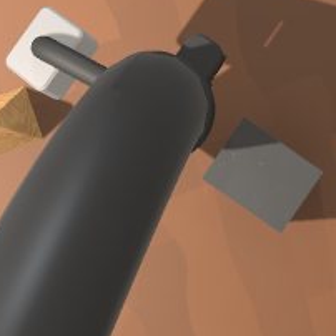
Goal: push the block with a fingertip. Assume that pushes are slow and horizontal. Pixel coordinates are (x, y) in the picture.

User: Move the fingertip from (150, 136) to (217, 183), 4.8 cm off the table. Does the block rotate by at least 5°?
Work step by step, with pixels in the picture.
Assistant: In the picture, it goes mostly right.
The center of mass is at (262, 172).
The push's line passes below the center of mass.
Pushing right, below the center of mass, turns it counterclockwise.
Answer: Yes.
